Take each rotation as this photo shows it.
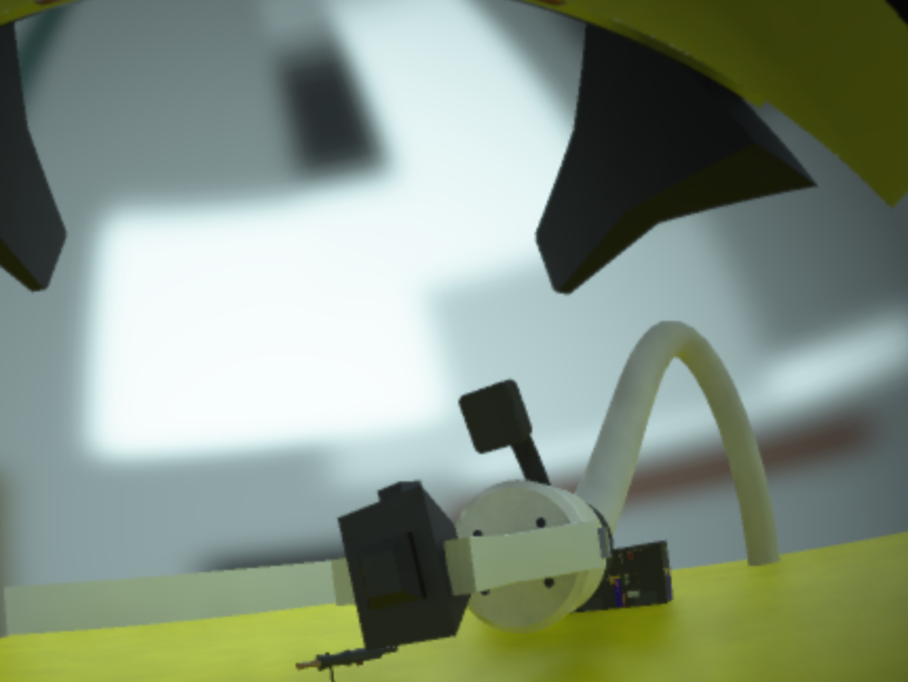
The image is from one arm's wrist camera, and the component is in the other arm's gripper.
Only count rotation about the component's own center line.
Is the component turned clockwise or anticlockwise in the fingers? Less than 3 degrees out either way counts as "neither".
anticlockwise
